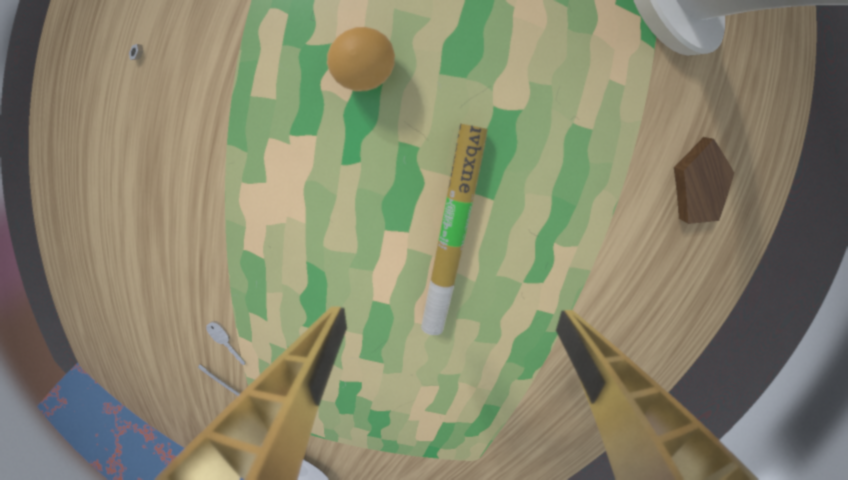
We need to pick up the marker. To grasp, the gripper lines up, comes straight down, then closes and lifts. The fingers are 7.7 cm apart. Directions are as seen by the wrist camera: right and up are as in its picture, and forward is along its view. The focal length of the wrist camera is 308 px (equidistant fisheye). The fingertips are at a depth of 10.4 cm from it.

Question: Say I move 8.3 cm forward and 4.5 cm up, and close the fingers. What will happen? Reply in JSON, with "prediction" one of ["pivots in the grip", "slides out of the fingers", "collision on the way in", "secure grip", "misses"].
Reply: {"prediction": "secure grip"}

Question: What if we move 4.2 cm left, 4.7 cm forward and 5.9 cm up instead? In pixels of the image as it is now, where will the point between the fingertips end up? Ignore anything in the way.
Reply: (362, 179)

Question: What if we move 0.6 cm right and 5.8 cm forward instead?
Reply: (455, 293)
